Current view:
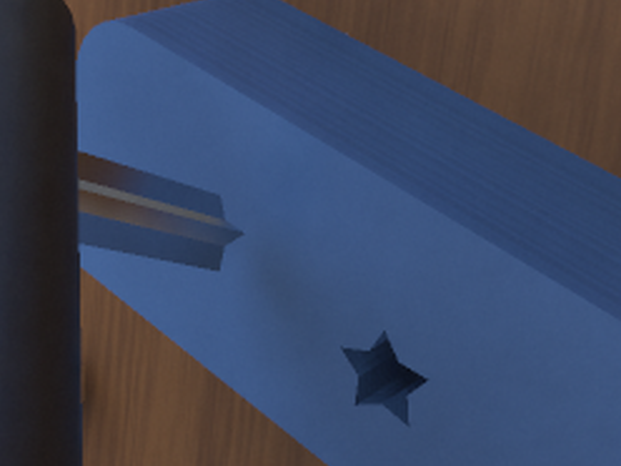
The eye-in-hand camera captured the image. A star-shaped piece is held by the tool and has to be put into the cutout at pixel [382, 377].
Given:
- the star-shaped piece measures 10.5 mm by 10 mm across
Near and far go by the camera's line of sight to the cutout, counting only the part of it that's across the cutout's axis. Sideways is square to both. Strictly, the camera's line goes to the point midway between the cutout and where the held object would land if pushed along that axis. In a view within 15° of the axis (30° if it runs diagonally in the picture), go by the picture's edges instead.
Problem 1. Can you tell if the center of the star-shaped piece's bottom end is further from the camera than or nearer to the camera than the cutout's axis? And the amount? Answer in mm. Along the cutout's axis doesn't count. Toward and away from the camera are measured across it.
Further, 6.9 mm
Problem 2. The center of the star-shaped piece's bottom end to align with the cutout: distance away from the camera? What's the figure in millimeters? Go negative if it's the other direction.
-6.9
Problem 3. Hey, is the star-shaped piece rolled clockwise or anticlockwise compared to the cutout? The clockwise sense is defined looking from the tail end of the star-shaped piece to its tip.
Clockwise
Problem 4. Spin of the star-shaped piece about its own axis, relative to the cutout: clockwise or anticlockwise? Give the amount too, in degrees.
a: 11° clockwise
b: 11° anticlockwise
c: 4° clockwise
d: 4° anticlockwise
c
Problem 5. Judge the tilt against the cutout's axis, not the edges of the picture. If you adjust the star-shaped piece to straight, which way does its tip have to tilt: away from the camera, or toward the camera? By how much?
Toward the camera, 23 degrees
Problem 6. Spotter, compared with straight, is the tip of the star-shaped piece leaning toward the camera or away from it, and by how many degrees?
Away from the camera, 23°
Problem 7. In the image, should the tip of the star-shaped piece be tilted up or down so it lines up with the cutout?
up
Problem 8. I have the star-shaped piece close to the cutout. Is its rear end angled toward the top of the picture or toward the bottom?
Top
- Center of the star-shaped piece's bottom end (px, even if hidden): [210, 233]
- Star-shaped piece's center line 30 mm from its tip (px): [102, 206]
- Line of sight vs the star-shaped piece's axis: 26°
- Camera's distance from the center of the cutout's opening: 18.0 cm
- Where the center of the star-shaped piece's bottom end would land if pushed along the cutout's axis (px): [247, 217]
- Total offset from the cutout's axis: 28.0 mm
